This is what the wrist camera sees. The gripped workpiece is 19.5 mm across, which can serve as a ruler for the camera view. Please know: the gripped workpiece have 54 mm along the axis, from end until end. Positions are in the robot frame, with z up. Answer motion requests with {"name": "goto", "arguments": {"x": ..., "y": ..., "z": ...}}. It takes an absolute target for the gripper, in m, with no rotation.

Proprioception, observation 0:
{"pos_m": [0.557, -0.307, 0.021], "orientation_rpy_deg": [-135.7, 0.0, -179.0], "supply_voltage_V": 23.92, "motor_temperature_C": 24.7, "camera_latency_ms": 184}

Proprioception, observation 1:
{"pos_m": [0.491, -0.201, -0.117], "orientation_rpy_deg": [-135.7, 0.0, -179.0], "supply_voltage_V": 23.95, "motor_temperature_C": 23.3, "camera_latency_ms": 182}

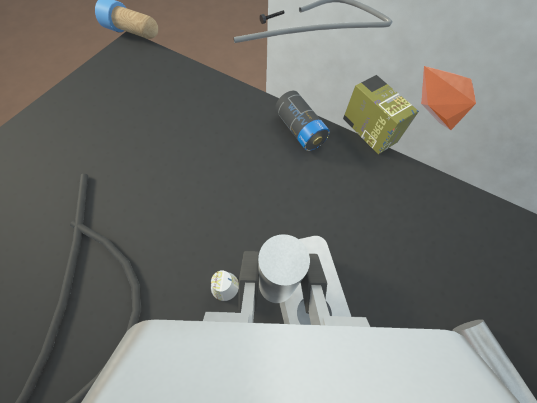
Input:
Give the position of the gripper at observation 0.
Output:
[0.557, -0.307, 0.021]
